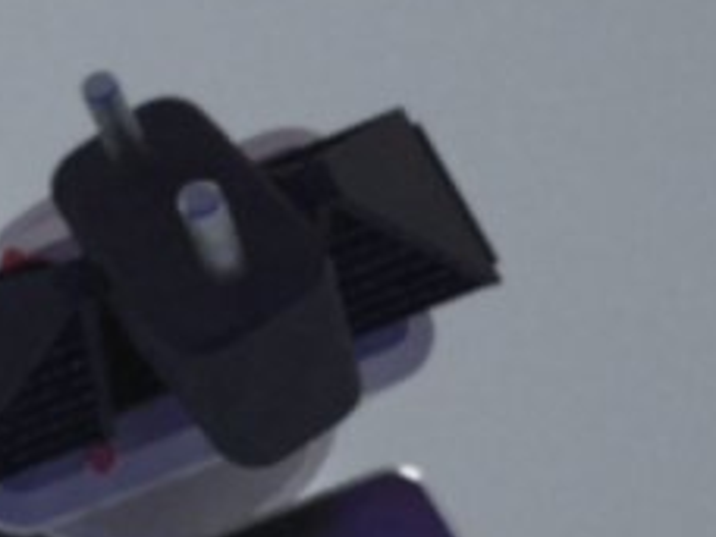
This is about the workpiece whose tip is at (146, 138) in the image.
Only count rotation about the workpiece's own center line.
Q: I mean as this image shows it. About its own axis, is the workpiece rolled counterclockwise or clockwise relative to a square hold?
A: Counterclockwise
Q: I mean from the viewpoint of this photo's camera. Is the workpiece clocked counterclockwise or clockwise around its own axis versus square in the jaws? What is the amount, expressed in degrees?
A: 9° counterclockwise
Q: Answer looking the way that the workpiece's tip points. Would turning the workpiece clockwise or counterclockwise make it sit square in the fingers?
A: Counterclockwise
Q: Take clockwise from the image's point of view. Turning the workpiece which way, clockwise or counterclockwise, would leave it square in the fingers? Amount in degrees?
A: 9° clockwise
